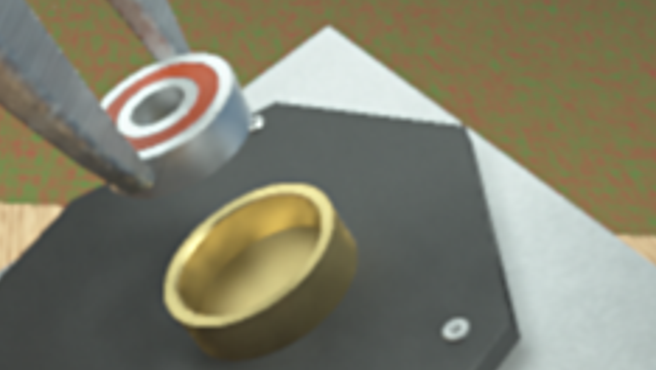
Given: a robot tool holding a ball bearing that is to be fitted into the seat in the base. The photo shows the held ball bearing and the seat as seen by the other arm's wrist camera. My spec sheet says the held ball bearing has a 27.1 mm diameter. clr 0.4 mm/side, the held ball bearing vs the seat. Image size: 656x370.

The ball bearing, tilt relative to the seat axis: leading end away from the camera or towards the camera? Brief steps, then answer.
If it were straight, the ball bearing would be seen about 62° from end-on
It's seen about 58° from end-on
Its tail end leans 62 - 58 = 4° towards the camera, so its leading end points away from the camera
=> away
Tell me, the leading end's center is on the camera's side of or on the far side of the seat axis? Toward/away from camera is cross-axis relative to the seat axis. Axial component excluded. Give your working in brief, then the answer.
Leading end at (178, 142), seat at (246, 252)
Gap along the axis ≈ 19.2 mm
Pushed straight in, it lands at (234, 221)
Its miss has a component of 32.7 px away from the camera
Scale that way ≈ 3.11 px/mm
Offset = 32.7 / 3.11 = 10.5 mm
=> far side
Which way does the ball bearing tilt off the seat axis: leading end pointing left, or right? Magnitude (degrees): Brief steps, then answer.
Leading end at (178, 142)
10 mm back along its center line: (151, 97)
If it were straight, that would be at (146, 98)
The difference has a component of 4.9 px right
At about 6.09 px/mm, that's 4.9 / 6.09 = 0.8 mm
Its tail end leans asin(0.8 / 10) = 5° that way, so its leading end points left
=> left, 5°
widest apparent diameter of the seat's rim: 164 px
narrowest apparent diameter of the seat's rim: 90 px
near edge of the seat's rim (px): (274, 291)
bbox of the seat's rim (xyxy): [176, 194, 320, 314]
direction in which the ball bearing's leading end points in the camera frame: [0.43, 0.69, 0.58]
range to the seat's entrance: 22.0 cm
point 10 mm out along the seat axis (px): (217, 211)
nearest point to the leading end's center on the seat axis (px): (188, 172)
